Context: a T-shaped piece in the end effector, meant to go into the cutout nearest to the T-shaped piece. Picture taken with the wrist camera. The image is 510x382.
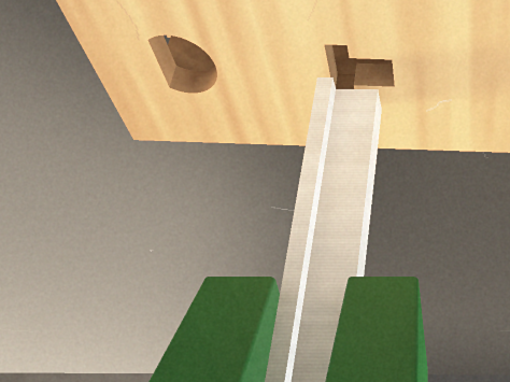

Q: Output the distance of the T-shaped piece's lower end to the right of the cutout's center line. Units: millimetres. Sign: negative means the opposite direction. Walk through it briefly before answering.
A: Leading end at (351, 98), cutout at (361, 72)
Gap along the axis ≈ 2.5 mm
Pushed straight in, it lands at (353, 85)
Its miss has a component of 6.1 px left
Scale that way ≈ 7.39 px/mm
Offset = 6.1 / 7.39 = 0.8 mm
Final answer: -0.8
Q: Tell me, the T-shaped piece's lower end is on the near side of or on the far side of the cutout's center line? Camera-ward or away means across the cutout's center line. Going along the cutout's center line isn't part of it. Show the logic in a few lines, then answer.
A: Leading end at (351, 98), cutout at (361, 72)
Gap along the axis ≈ 2.5 mm
Pushed straight in, it lands at (353, 85)
Its miss has a component of 14.9 px to the far side
Scale that way ≈ 5.55 px/mm
Offset = 14.9 / 5.55 = 2.7 mm
Final answer: far side
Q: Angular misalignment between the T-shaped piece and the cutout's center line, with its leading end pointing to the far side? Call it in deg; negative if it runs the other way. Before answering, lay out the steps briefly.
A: If it were straight, the T-shaped piece would be seen about 44° from end-on
It's seen about 44° from end-on
Its rear end leans 44 - 44 = 0°
Final answer: 0
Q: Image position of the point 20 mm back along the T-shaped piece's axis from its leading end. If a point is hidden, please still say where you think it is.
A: (336, 212)
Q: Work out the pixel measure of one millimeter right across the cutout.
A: 7.5
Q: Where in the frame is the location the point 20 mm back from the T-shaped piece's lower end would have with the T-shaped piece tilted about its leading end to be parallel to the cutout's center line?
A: (336, 212)
